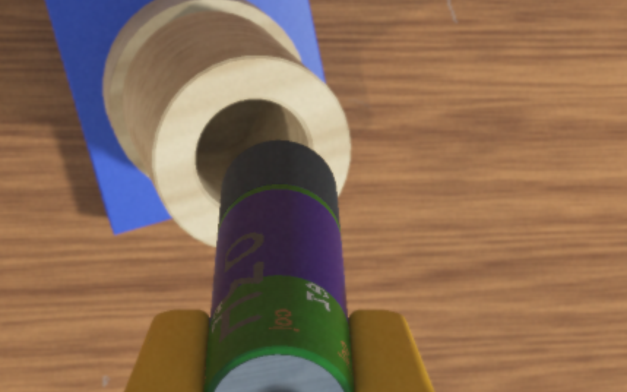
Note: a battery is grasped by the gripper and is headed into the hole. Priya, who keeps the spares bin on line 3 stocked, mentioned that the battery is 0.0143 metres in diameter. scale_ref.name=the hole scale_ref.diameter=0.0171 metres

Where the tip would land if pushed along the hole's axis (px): (227, 124)
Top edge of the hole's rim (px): (252, 99)
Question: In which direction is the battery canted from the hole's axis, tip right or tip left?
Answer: Right
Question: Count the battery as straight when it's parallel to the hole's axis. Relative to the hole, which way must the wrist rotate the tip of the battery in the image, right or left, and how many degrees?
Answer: Left, 12.8 degrees
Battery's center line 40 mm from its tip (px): (279, 359)
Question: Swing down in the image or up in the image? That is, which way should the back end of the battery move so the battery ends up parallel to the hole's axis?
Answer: Up
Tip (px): (279, 193)
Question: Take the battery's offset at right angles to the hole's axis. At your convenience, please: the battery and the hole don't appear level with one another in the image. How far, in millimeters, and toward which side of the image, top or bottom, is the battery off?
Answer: Toward the top, 5 mm
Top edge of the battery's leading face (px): (279, 138)
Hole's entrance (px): (253, 157)
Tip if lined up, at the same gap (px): (308, 229)
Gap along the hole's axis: 33 mm
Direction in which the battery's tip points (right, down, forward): [0.00, -0.50, 0.87]
